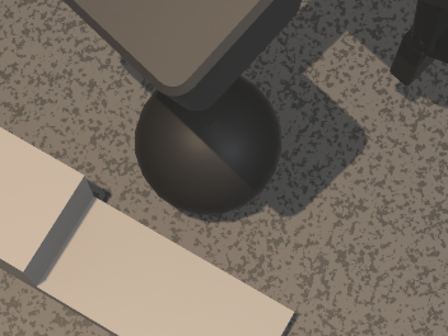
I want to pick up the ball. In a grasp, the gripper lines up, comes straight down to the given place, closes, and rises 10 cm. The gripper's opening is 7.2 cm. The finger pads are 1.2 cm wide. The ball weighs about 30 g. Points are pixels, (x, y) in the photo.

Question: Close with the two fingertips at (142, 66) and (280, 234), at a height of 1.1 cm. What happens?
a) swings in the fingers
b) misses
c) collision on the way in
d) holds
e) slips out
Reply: d
